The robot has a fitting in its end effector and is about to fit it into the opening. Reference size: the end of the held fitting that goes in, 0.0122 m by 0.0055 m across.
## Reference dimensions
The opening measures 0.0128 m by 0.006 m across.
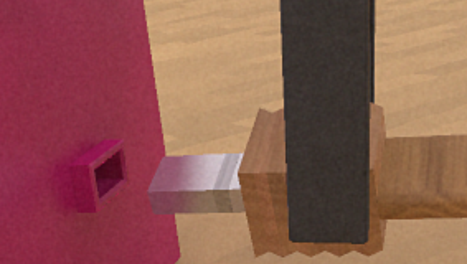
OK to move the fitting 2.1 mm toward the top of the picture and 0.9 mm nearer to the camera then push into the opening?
Not yet. Swing the fitting's back end 3° nearer to the camera, pivoting on its tip. Turn it 16° clockwise, as seen from its back end. Then make that move, and guide it straight in.
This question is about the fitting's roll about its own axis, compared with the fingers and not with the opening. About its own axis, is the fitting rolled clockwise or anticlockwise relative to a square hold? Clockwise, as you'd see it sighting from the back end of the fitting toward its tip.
anticlockwise
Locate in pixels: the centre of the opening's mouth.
(111, 175)
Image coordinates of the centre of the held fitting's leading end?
(157, 185)
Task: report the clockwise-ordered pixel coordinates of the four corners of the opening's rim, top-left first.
(95, 171), (121, 150), (126, 178), (100, 200)
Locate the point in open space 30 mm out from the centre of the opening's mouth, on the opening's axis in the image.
(254, 173)
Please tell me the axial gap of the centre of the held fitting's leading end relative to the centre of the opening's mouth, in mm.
9.6
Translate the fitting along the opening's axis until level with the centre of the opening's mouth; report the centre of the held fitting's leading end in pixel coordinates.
(113, 185)
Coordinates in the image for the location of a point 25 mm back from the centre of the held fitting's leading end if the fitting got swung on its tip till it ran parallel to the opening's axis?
(279, 183)
